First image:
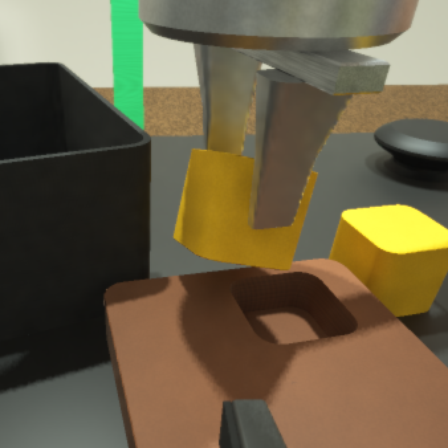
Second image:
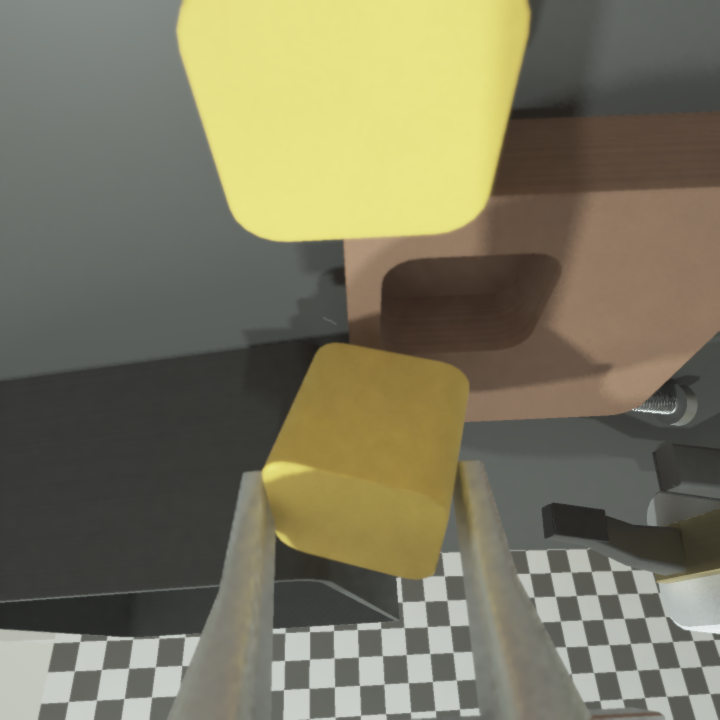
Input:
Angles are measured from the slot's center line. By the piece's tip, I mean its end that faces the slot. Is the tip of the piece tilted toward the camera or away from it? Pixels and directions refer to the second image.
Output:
away

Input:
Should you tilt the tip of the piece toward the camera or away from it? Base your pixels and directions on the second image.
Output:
toward

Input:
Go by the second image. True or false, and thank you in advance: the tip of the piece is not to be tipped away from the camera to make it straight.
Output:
True

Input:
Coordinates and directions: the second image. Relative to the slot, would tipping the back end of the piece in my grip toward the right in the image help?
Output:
Yes

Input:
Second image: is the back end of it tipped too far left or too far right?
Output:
left

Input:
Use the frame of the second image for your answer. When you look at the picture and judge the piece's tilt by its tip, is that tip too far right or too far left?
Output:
The tip is too far right.

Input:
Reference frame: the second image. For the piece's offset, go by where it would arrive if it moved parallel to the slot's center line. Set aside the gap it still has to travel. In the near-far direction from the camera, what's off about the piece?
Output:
It's too far from the camera.

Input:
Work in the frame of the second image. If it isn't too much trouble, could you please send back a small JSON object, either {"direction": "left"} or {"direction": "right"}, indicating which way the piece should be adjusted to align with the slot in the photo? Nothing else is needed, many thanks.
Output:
{"direction": "right"}

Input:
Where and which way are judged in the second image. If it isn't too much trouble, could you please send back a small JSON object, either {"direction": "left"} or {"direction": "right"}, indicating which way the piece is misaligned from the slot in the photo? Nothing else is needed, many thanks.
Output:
{"direction": "left"}

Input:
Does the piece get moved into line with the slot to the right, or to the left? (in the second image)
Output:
right
